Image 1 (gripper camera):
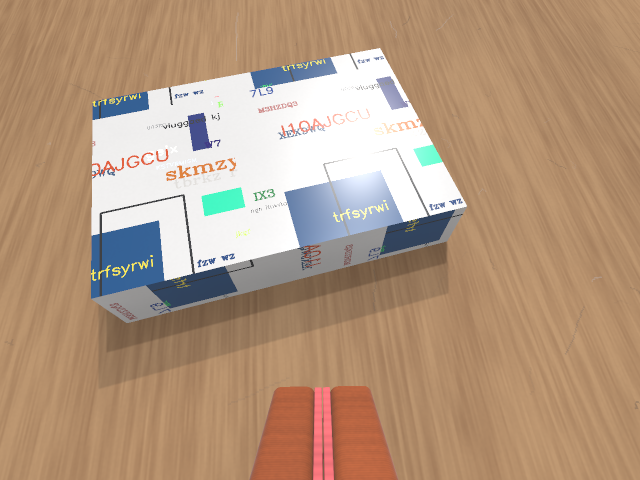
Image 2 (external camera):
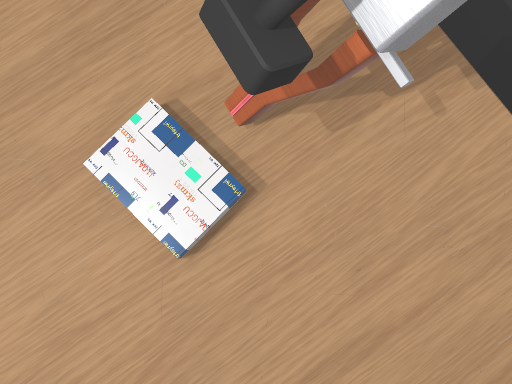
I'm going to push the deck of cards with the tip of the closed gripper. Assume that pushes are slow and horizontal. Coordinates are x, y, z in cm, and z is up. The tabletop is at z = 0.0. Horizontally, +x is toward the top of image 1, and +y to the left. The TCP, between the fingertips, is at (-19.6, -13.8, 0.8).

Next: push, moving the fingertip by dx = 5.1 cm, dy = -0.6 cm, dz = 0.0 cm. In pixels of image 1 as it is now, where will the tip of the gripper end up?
(343, 218)

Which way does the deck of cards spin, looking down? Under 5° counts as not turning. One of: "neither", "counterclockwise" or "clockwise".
counterclockwise
